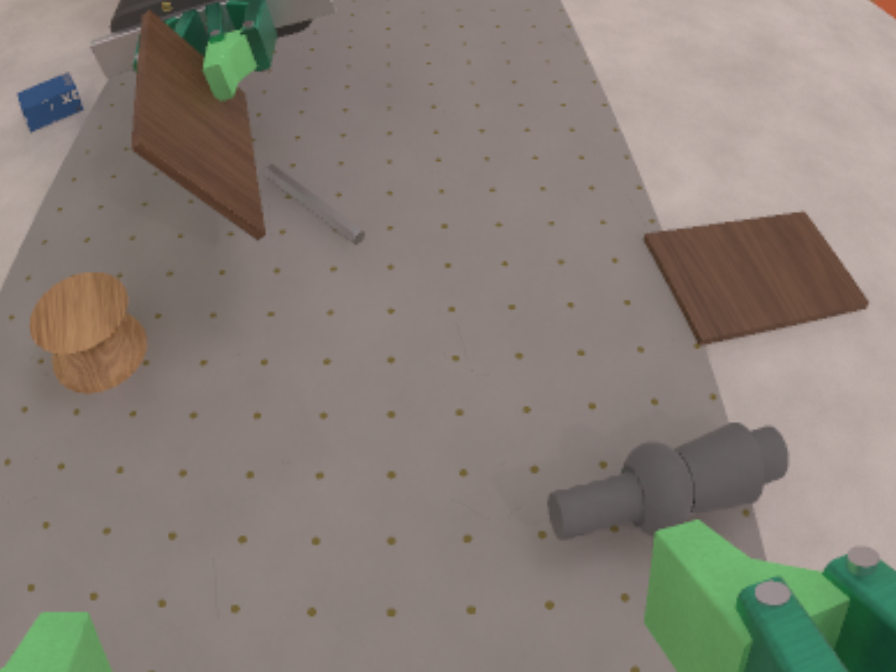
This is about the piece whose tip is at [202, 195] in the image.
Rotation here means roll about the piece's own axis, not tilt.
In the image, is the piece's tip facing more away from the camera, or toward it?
Toward
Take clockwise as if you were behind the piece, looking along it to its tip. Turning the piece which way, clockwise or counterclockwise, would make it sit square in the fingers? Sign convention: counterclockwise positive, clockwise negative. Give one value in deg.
23
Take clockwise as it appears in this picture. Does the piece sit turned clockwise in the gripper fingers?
No
